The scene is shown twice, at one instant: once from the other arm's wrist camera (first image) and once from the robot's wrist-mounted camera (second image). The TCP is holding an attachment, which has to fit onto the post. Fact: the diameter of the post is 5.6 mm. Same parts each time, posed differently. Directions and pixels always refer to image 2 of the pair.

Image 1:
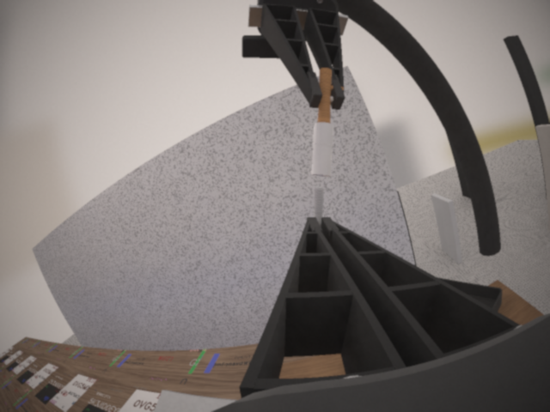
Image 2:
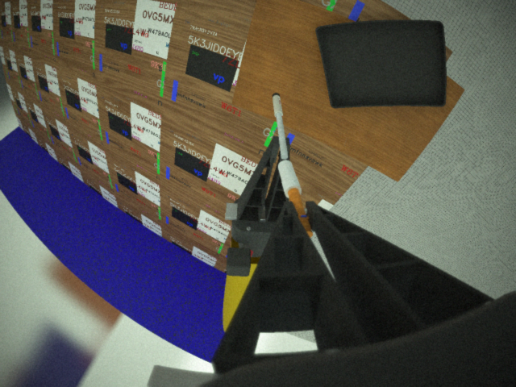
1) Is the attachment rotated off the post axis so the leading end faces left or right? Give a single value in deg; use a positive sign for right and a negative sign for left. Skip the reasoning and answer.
-7
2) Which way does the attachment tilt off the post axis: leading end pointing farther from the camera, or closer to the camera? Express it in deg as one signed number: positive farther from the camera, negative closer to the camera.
8
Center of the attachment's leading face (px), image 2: (284, 165)
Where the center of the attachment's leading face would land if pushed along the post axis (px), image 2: (284, 159)
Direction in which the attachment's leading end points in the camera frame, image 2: [-0.10, -0.68, 0.73]

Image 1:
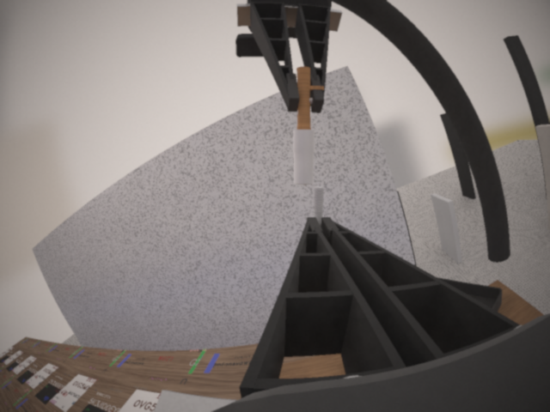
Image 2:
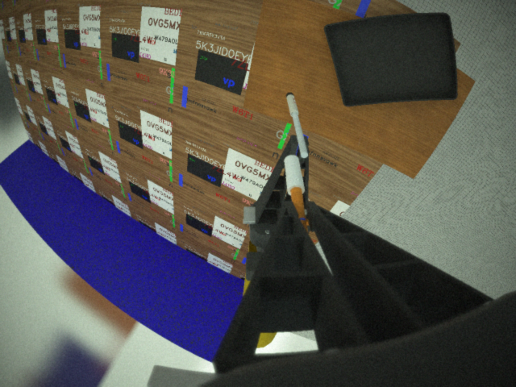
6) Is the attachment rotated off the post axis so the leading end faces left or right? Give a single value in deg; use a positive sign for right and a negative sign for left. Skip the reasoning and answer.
0
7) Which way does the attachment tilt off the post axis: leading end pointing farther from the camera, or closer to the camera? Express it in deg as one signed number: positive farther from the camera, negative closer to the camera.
0
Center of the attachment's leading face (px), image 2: (291, 160)
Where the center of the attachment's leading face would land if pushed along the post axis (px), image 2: (291, 158)
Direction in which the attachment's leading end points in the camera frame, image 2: [-0.01, -0.77, 0.64]
